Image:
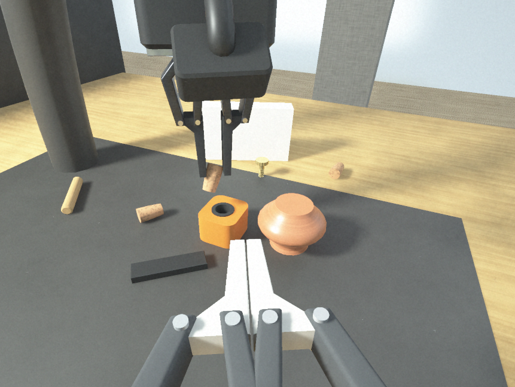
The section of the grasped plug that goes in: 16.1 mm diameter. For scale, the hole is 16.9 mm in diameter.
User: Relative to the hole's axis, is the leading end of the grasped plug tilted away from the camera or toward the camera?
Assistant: toward

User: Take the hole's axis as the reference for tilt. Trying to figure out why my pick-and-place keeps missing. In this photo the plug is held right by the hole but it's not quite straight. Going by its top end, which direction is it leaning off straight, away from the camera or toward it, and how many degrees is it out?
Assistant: Away from the camera, 25°

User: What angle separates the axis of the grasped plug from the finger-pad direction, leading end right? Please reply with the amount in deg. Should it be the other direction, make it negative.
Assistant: -20

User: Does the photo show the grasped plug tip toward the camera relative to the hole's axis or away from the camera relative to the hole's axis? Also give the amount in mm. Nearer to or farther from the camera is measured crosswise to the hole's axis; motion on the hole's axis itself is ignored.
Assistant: away, 4 mm

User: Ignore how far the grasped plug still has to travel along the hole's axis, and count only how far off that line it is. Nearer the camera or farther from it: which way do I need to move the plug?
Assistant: Nearer the camera.

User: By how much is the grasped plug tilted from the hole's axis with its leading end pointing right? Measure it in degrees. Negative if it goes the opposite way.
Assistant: -18
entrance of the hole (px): [222, 208]
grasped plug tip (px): [208, 190]
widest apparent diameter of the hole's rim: 16 px
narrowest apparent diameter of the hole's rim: 9 px
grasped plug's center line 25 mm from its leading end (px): [215, 167]
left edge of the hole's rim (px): [215, 209]
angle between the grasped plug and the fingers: 30°
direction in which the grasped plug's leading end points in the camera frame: [-0.28, 0.95, 0.16]
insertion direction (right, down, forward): [-0.03, 0.81, 0.58]
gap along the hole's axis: 21 mm
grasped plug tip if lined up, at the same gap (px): [222, 192]
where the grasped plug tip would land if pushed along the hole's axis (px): [209, 207]
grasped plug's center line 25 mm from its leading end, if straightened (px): [207, 169]
